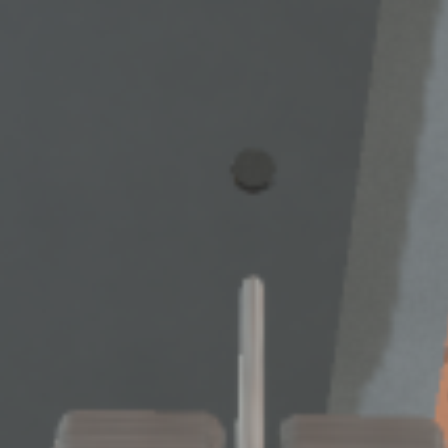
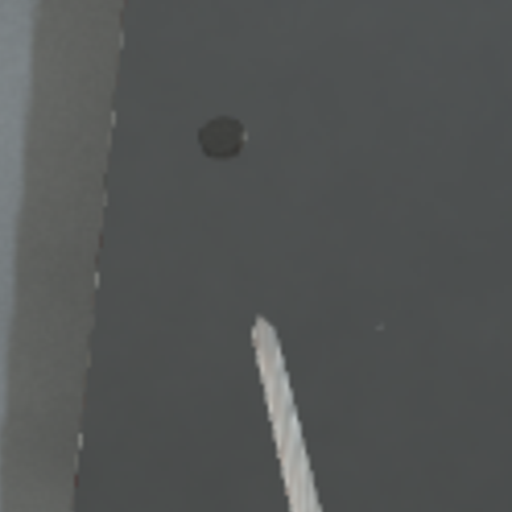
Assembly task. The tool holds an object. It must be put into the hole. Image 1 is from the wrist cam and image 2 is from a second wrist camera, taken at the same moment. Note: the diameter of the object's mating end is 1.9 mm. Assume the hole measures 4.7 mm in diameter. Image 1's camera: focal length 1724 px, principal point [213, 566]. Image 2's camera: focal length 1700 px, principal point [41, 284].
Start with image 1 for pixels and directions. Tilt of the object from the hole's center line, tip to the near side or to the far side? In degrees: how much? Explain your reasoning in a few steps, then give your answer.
Tip at [252, 276]
30 mm back along its center line: [250, 414]
If it were straight, that would be at [250, 414]
The difference has a component of 0.0 px to the far side
At about 12.0 px/mm, that's 0.0 / 12.0 = 0.0 mm
Its tail end leans asin(0.0 / 30) = 0° that way
=> 0°
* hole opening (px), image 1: [253, 171]
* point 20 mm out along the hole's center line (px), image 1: [252, 231]
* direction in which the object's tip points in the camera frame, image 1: [0.03, -0.49, 0.87]
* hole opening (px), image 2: [222, 139]
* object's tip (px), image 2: [260, 316]
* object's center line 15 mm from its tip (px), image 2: [282, 409]
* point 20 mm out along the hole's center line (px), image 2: [242, 222]
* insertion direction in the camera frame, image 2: [0.00, -0.47, 0.88]
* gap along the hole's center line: 36.1 mm
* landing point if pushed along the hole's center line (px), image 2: [220, 149]
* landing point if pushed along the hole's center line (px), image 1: [254, 160]
